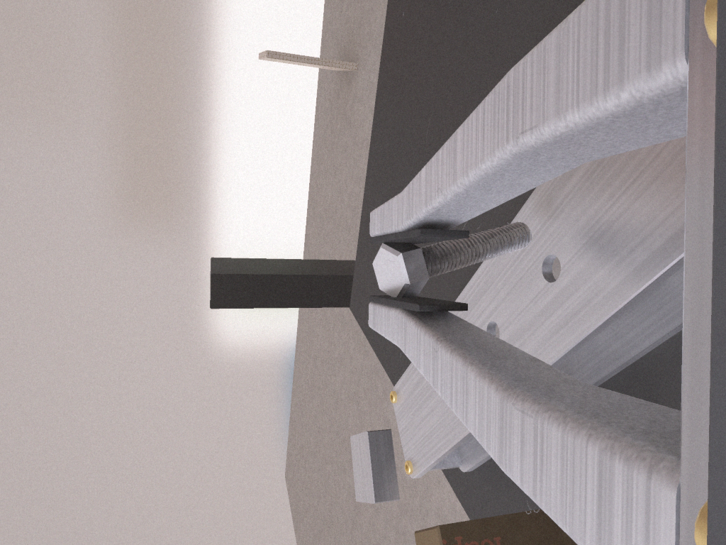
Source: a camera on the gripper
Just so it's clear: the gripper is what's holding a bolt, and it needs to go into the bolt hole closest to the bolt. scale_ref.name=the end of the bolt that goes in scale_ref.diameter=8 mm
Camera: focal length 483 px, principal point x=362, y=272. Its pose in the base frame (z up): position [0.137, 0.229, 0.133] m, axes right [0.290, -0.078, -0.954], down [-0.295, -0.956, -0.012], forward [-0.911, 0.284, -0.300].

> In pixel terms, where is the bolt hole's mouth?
x=551, y=268
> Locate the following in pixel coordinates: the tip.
x=520, y=235
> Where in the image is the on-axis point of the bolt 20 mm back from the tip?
x=470, y=249
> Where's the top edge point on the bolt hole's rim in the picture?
x=551, y=254
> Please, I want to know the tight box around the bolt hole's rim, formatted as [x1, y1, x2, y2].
[541, 254, 560, 282]
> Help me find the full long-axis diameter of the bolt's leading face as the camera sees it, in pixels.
27
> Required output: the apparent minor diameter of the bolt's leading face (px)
21
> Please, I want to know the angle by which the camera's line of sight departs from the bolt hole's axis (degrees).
51
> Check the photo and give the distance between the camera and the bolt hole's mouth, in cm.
15.3 cm
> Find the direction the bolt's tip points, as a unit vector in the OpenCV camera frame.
[0.83, -0.23, 0.51]
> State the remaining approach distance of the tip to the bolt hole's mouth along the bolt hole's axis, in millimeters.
11.6 mm
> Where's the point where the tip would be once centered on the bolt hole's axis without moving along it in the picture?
x=517, y=267
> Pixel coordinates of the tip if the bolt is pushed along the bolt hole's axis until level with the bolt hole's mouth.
x=554, y=236
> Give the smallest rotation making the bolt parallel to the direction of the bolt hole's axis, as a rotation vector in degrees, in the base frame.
[-18, -9, 0]
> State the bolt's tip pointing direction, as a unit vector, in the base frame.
[-0.16, 0.30, -0.94]
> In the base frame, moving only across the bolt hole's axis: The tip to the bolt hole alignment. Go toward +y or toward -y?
-y
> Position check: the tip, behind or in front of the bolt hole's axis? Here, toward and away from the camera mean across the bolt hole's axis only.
in front
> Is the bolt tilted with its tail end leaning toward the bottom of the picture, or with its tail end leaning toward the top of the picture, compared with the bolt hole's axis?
down
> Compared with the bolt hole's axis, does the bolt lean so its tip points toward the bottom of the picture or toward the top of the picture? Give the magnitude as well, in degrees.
13 degrees up
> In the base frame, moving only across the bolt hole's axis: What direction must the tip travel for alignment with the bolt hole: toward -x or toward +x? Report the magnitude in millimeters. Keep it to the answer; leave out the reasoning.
4.2 mm -x
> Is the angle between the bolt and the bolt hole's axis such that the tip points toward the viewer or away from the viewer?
away
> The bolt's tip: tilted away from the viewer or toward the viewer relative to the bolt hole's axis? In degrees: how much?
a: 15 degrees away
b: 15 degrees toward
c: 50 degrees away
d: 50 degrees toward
a
